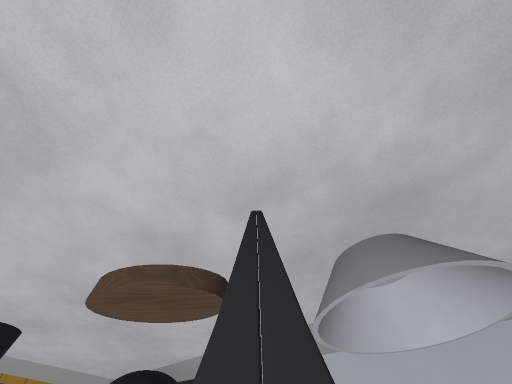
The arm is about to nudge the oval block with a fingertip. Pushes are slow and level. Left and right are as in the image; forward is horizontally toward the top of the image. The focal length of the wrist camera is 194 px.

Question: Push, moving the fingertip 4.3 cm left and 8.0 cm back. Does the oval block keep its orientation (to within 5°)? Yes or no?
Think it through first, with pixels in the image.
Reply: The push goes from [256, 213] to [201, 290].
In the image, it goes mostly down.
The center of mass is at [161, 295]. Projected to the push's height, it's at [163, 291].
The push's line passes right of the center of mass.
Pushing down, right of the center of mass, turns it clockwise.
Answer: No
